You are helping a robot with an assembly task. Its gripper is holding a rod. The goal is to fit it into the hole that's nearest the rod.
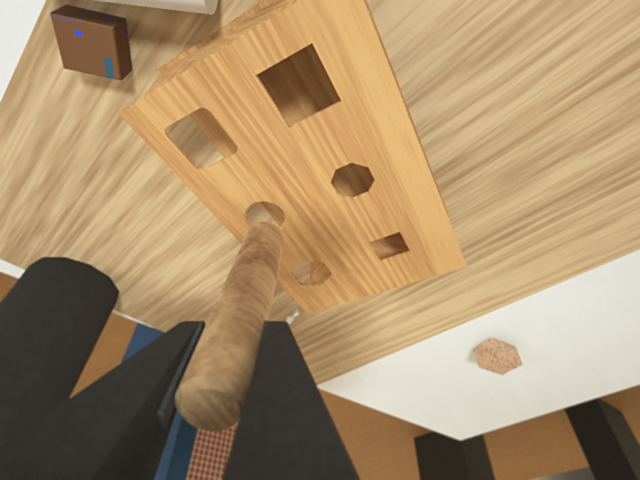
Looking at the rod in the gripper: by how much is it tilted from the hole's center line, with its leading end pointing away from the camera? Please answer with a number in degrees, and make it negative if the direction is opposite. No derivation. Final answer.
+19
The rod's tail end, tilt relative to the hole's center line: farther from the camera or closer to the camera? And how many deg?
closer, 19°
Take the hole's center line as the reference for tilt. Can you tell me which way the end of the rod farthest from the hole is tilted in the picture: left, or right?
Left
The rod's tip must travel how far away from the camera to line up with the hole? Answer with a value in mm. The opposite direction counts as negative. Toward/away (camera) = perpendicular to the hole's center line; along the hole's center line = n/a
+1.5
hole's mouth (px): x=265, y=217
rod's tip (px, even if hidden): x=265, y=237
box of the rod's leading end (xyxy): [251, 224, 280, 250]
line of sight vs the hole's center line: 42°
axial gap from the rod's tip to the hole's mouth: 15.3 mm
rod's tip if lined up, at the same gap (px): x=261, y=239
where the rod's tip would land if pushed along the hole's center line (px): x=269, y=216
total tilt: 20°
